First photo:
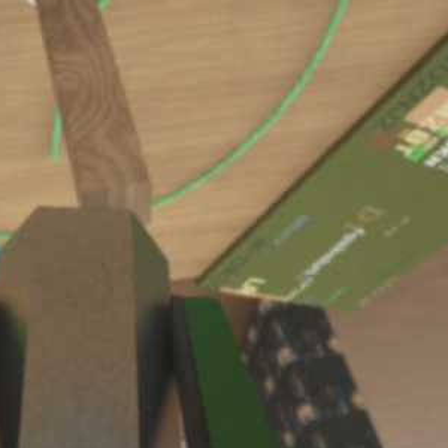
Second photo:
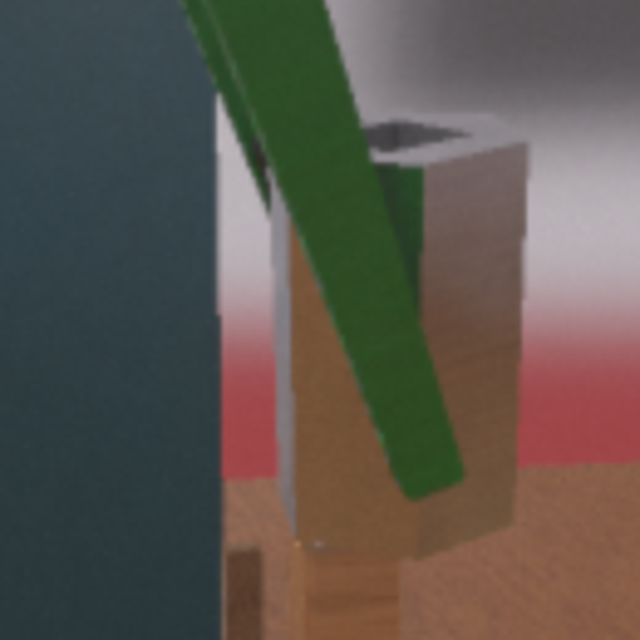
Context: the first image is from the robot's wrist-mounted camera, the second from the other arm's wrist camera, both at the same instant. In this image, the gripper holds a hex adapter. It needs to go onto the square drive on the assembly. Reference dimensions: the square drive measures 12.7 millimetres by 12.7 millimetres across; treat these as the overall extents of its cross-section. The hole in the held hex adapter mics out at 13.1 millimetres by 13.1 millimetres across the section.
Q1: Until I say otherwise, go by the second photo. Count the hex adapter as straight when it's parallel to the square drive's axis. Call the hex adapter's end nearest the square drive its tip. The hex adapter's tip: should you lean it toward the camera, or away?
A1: toward
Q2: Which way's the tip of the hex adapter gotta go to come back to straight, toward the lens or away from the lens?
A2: Toward
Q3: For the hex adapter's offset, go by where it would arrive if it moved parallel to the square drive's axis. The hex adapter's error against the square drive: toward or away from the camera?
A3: Toward
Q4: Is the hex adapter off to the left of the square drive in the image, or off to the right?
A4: It's off to the right.
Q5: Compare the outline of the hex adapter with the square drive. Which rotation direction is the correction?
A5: Clockwise
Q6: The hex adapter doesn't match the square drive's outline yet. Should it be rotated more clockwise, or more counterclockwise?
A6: It should be rotated more clockwise.
